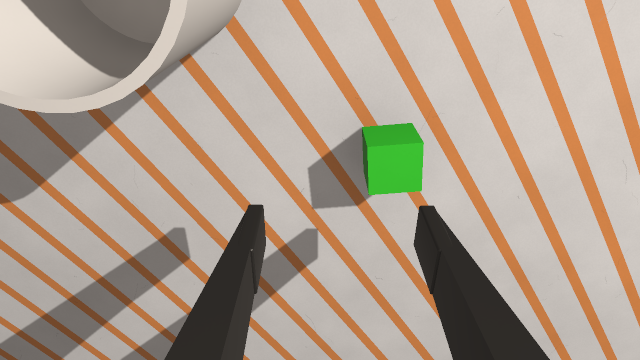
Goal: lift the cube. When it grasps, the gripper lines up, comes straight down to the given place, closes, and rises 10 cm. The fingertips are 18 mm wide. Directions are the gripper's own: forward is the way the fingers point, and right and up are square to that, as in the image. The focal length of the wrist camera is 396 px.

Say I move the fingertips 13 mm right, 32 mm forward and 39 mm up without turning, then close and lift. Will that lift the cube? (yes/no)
no

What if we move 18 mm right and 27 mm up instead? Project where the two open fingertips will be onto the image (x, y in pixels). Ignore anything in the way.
(306, 166) and (470, 167)

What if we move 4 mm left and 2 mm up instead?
(255, 221) and (407, 221)
